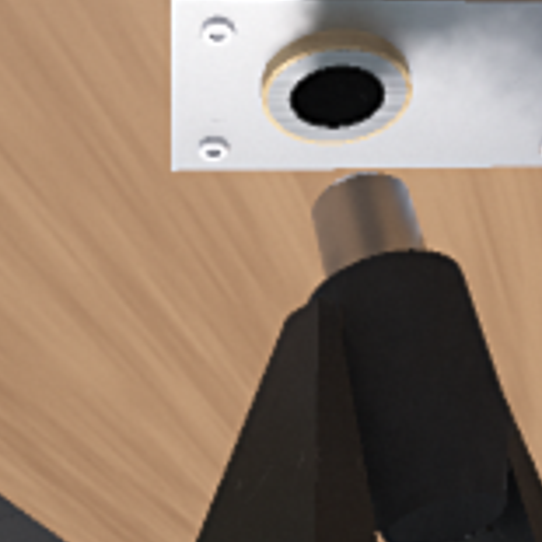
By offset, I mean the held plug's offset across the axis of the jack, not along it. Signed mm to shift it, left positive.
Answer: 1.2 mm

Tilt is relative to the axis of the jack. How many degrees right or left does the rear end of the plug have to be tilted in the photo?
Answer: 7° left.

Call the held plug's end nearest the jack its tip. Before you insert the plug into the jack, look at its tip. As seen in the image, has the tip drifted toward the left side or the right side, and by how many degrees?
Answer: The left side, 7 degrees

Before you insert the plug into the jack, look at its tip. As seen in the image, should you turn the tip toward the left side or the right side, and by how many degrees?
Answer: The right side, 7 degrees
